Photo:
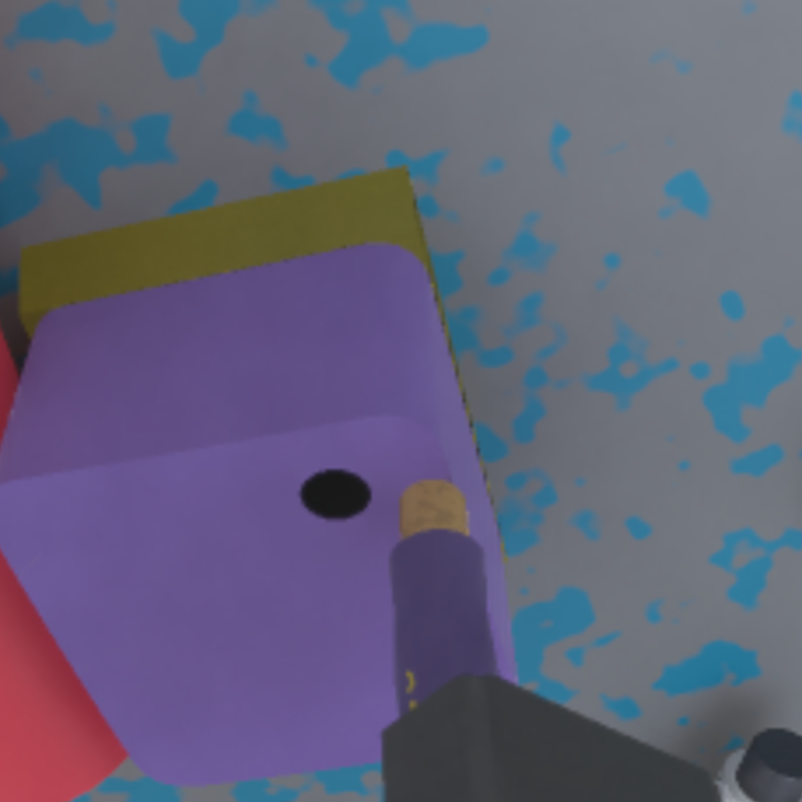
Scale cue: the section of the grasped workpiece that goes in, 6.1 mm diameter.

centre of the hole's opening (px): [335, 495]
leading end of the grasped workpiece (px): [431, 501]
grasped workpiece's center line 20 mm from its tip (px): [445, 673]
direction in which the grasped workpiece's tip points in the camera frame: [-0.07, -0.50, 0.86]
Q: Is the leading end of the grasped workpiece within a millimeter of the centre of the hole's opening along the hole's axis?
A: yes
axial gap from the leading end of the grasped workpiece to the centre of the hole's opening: 0 mm
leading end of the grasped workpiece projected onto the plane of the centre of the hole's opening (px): [431, 500]
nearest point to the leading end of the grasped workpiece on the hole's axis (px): [335, 496]
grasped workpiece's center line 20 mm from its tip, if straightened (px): [445, 672]
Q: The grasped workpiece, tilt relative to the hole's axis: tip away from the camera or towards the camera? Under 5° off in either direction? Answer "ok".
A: ok
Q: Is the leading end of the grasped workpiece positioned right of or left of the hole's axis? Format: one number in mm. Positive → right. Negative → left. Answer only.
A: 9
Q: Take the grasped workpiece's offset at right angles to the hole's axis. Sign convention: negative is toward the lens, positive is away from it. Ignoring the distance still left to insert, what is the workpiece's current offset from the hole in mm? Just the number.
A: 1
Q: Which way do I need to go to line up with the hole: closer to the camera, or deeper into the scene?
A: Closer to the camera.
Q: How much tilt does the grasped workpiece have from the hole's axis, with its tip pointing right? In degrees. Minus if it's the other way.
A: 0
